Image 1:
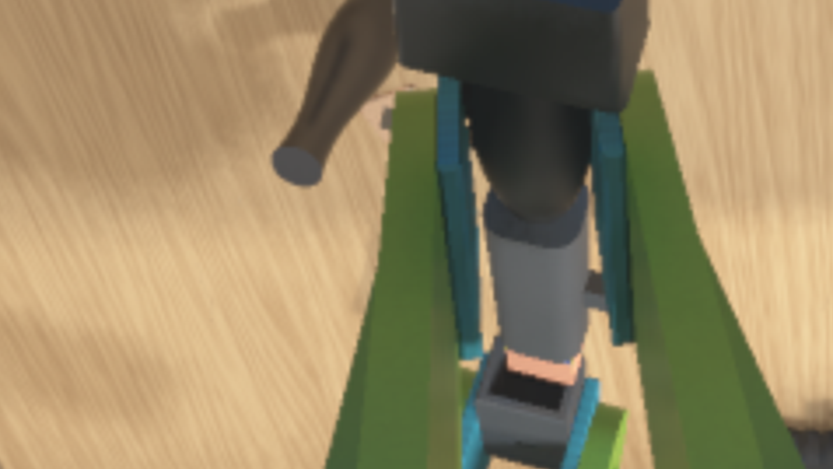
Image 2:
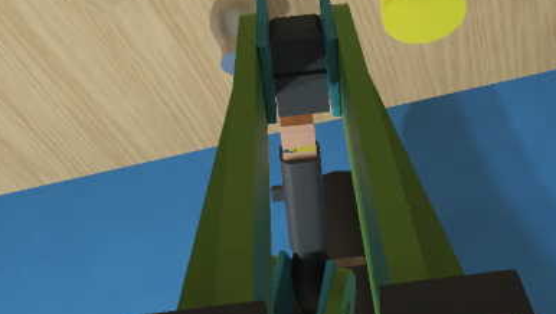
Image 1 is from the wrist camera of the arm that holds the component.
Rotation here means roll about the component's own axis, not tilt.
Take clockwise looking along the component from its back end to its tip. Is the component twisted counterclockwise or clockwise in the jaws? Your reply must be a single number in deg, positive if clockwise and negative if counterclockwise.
20.1

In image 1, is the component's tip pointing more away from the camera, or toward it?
Away
